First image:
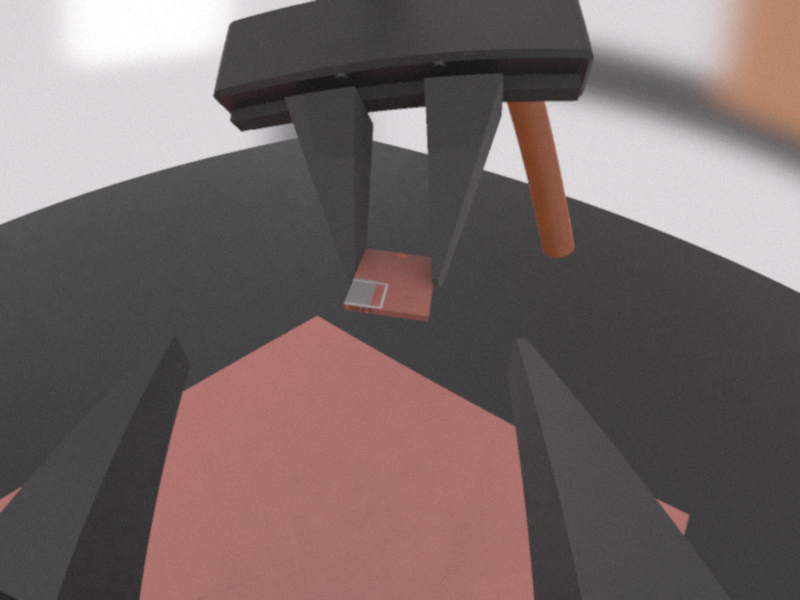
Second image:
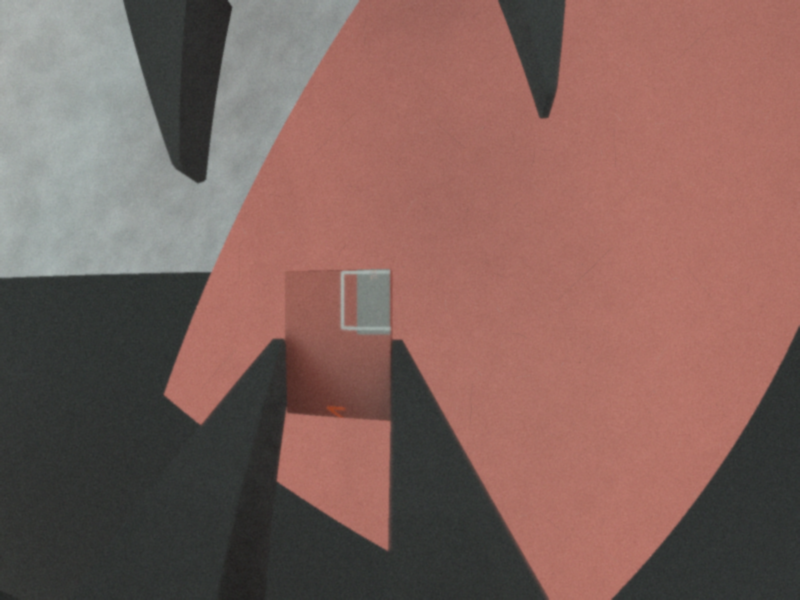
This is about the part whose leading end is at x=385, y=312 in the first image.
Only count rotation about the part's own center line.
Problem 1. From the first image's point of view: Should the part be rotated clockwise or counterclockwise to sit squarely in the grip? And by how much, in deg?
Counterclockwise, 12°
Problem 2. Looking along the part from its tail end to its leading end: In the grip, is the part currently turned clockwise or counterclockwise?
Counterclockwise
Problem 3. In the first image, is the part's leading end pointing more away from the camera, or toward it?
Toward
